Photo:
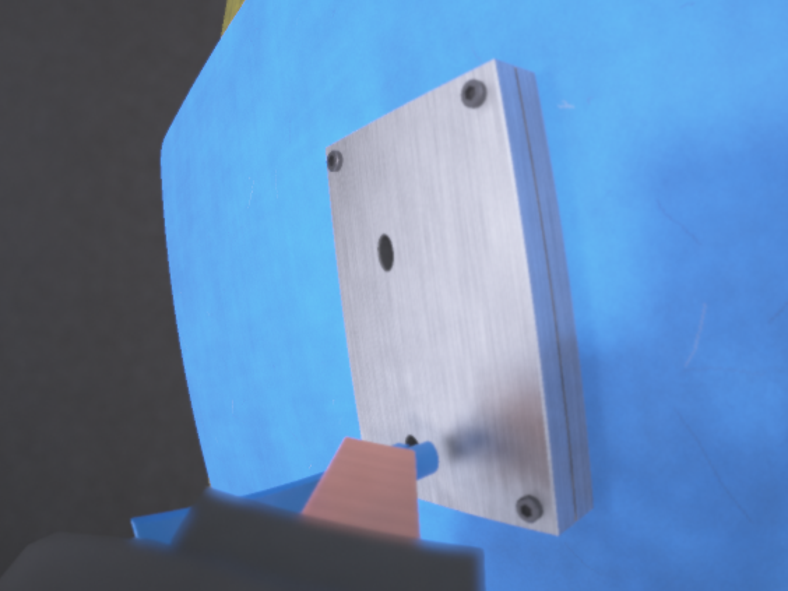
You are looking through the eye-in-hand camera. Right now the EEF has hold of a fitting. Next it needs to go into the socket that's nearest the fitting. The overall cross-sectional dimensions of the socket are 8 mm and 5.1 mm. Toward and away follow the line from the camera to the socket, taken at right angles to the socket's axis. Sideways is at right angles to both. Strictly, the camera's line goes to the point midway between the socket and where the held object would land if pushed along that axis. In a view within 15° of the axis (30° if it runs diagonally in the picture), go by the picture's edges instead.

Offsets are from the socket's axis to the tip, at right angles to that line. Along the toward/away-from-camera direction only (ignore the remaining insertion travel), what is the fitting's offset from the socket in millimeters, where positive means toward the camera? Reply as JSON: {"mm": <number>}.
{"mm": 9.6}
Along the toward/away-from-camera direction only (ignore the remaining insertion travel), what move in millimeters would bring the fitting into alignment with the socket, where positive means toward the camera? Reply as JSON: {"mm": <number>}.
{"mm": -9.6}
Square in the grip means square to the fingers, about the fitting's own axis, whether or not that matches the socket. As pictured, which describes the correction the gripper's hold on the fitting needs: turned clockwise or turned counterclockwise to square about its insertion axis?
It needs to be turned clockwise.
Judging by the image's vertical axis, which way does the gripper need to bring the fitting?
Up
